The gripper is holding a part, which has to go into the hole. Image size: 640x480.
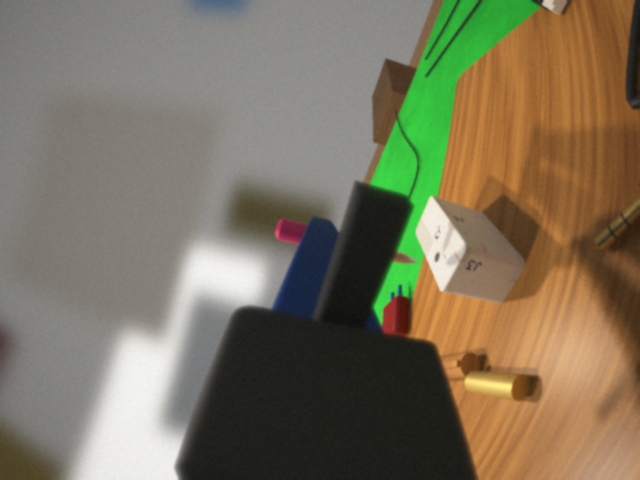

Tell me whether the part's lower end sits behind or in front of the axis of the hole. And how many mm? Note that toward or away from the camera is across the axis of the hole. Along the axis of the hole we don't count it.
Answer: In front, 4.1 mm
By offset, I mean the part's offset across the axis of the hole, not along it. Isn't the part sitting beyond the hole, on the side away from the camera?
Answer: No
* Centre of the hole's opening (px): [437, 257]
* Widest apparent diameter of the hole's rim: 11 px
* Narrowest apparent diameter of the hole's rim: 5 px
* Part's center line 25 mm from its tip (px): [374, 251]
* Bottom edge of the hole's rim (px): [435, 262]
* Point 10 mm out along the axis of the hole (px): [421, 253]
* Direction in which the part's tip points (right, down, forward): [0.97, 0.23, 0.08]
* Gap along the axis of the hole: 12.9 mm
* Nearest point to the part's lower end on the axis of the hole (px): [416, 251]
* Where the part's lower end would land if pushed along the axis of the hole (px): [437, 266]
